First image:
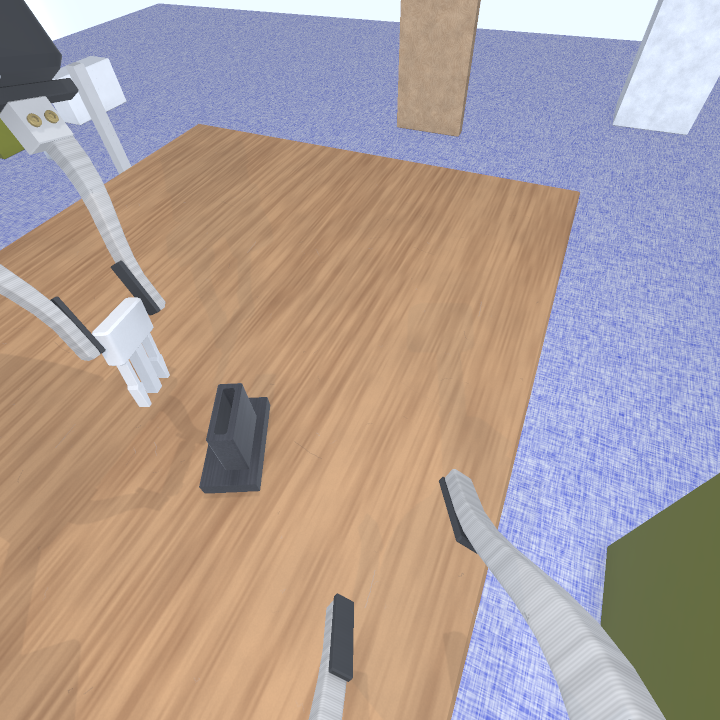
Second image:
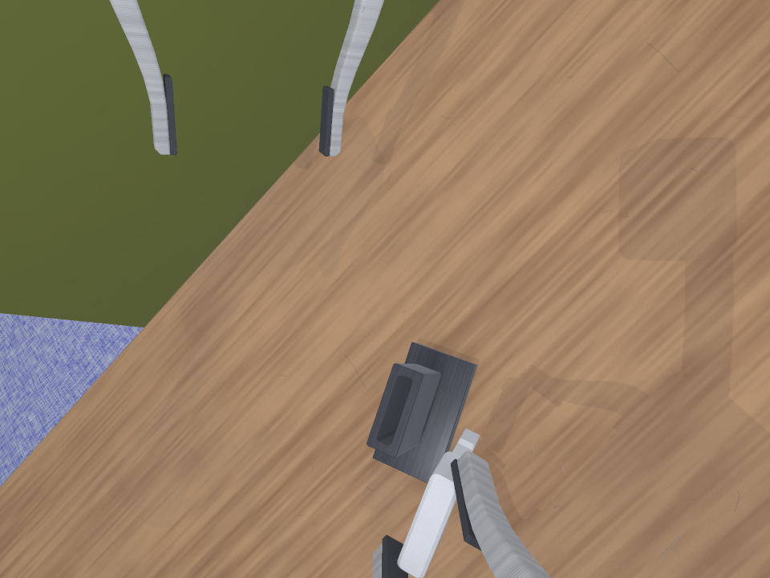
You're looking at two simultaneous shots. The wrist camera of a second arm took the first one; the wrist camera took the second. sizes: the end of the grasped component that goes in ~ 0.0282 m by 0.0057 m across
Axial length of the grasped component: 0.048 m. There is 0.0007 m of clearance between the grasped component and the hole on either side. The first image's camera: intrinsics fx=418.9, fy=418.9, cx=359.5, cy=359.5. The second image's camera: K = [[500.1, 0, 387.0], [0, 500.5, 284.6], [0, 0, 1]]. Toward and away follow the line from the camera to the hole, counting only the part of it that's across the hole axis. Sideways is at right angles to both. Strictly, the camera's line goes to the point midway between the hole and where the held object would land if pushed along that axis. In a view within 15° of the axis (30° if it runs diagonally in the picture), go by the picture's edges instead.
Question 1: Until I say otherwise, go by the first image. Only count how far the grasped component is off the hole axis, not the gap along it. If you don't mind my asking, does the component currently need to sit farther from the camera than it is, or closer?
closer
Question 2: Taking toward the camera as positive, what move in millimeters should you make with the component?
24.5 mm
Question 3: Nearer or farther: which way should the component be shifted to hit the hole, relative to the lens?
Nearer
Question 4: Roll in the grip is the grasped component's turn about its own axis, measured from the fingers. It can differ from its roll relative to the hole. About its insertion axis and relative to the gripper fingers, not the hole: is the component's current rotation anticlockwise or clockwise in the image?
anticlockwise
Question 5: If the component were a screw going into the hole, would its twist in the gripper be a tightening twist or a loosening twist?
It would be a loosening twist of 18 degrees.
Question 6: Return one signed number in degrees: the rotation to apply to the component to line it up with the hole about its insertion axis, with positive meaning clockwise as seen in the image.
-5
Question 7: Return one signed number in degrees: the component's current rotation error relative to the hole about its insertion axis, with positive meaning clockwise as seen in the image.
5
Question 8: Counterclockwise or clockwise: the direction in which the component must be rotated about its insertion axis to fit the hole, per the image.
counterclockwise
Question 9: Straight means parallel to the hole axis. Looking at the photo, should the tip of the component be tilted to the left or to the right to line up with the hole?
To the right.
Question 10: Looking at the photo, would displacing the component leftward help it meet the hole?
No
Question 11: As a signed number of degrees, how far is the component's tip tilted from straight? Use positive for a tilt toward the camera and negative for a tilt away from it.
+12°
